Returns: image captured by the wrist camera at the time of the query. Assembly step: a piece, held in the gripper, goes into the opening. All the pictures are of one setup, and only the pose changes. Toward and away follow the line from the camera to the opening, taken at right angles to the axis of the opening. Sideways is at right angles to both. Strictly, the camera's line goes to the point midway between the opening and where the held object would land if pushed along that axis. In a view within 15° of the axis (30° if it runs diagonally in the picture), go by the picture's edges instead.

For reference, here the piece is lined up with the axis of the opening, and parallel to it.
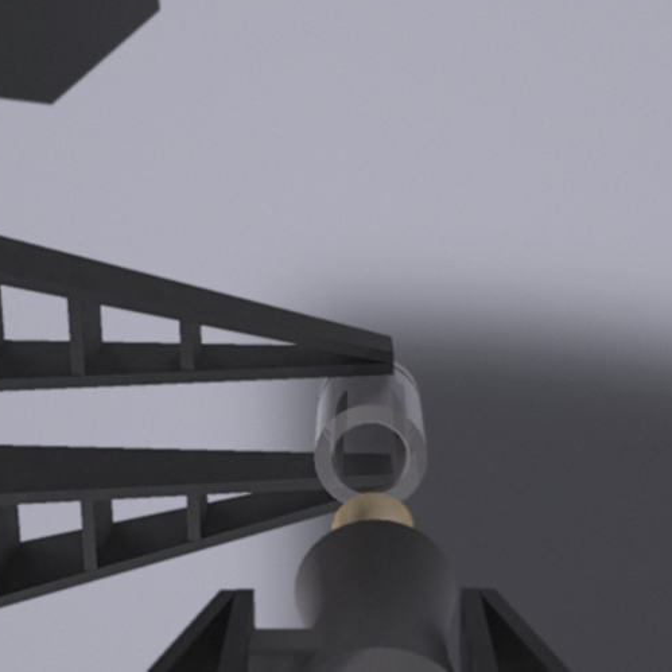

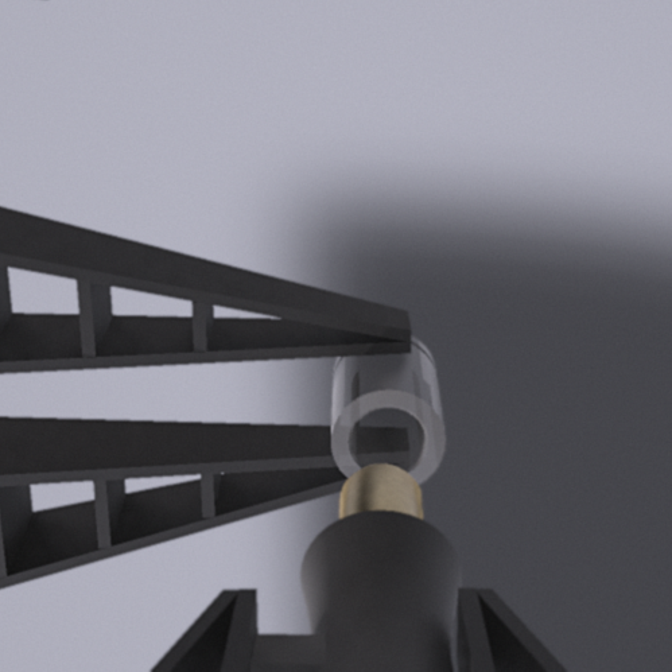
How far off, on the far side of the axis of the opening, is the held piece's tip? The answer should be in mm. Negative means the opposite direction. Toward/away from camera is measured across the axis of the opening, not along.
-2.6

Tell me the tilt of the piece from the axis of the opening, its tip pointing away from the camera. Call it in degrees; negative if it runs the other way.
-3
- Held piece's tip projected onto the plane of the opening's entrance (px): [378, 425]

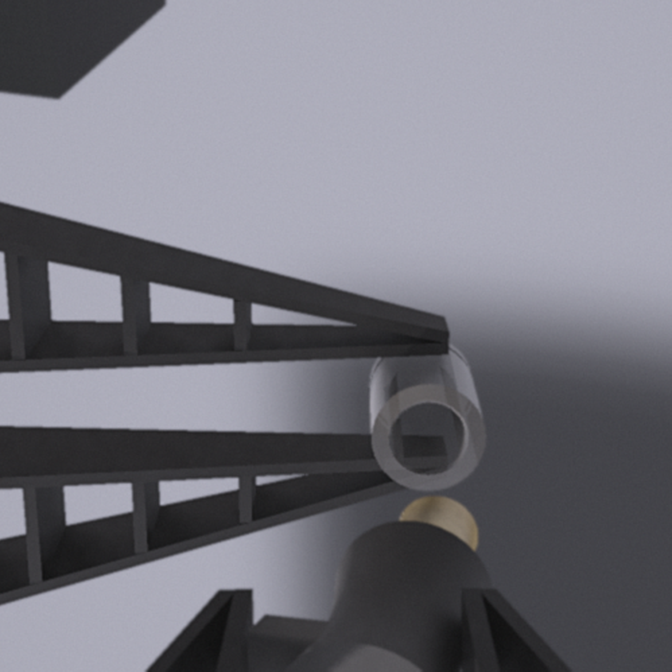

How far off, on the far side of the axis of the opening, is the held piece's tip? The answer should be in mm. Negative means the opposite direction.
3.8

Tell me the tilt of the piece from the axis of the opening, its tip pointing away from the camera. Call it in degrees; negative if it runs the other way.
2
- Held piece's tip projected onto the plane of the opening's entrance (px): [430, 463]

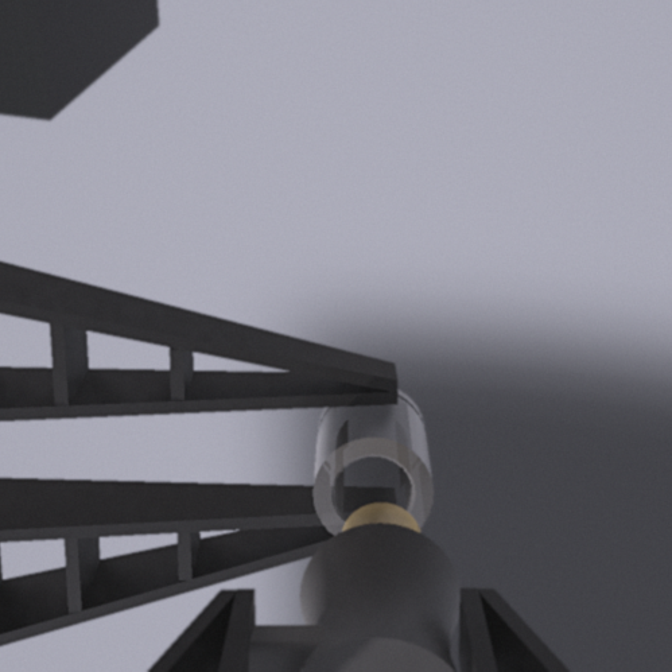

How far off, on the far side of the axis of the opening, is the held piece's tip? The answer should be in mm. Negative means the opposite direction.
1.6

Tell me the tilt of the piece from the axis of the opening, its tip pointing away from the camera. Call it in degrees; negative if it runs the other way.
2
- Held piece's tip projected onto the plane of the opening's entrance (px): [379, 505]

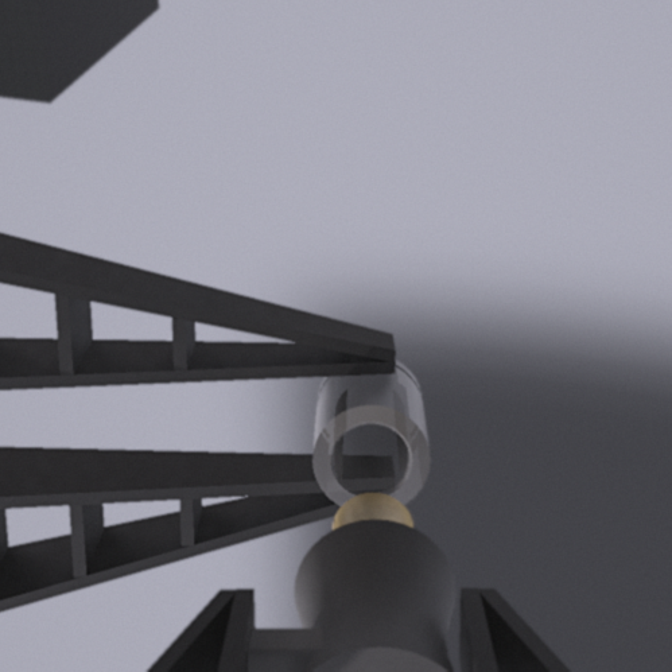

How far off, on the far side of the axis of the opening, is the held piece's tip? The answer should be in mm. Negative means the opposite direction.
2.6

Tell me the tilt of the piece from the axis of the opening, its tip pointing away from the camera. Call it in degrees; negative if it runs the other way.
0
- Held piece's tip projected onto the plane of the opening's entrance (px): [371, 478]

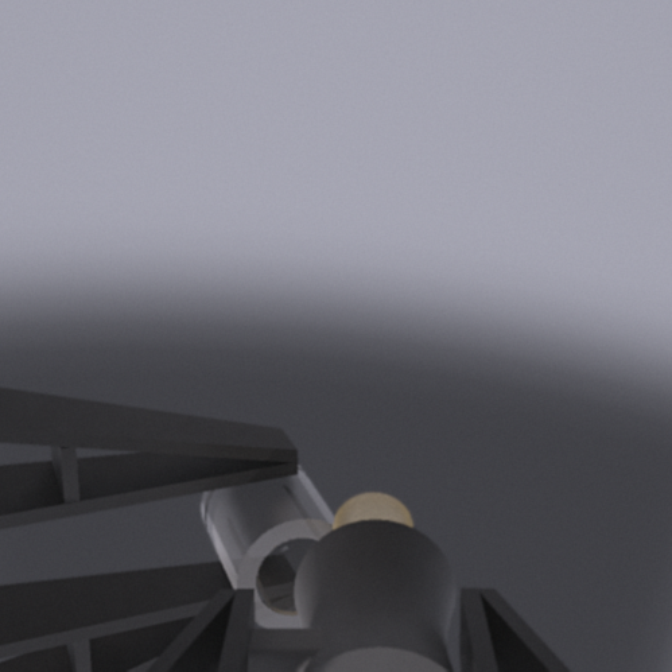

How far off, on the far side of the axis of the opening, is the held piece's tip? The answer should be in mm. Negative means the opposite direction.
-1.8

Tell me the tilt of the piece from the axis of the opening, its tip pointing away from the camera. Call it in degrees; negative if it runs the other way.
10
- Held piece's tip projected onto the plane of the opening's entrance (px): [366, 516]

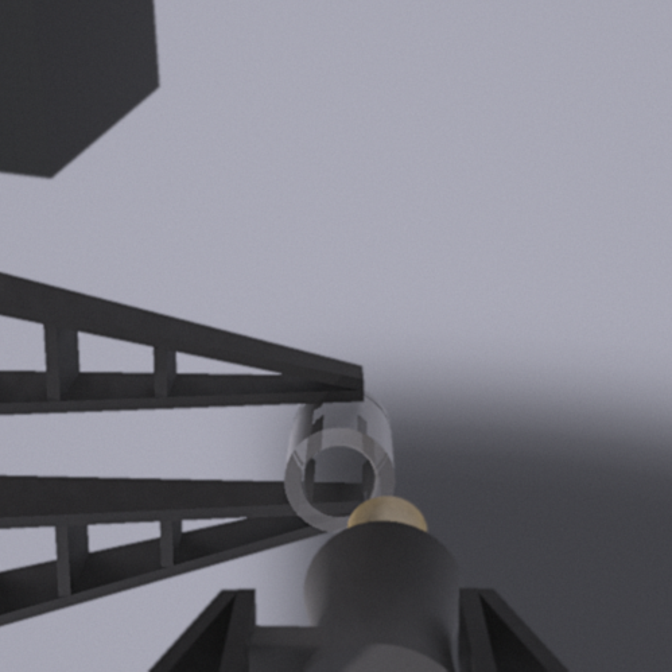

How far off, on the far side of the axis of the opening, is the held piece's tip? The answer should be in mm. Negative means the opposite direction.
-2.4

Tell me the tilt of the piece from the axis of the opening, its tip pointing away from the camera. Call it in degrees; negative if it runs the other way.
-2
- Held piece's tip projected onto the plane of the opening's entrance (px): [383, 464]
